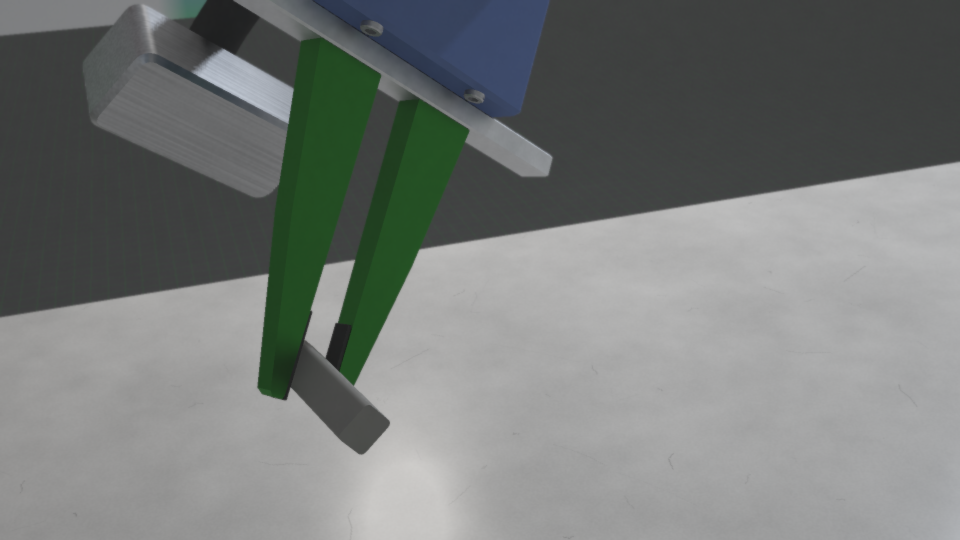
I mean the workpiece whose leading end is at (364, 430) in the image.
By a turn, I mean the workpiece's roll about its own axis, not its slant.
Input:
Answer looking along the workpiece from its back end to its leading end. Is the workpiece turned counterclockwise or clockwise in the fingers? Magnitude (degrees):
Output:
16.4° counterclockwise
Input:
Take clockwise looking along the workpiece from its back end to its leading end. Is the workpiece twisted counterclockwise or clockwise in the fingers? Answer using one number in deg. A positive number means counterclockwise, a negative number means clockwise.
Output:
16.4
